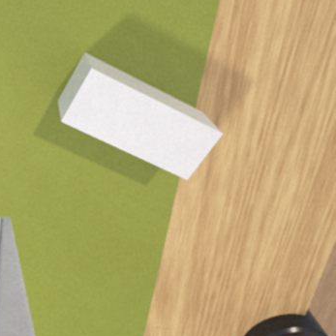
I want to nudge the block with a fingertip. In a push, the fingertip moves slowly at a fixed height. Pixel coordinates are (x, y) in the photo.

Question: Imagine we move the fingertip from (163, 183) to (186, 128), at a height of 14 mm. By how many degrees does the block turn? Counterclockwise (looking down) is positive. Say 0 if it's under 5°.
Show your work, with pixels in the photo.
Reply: In the photo, it goes mostly up.
The center of mass is at (136, 116). Projected to the push's height, it's at (134, 112).
The push's line passes right of the center of mass.
Pushing up, right of the center of mass, turns it counterclockwise.
Answer: 25
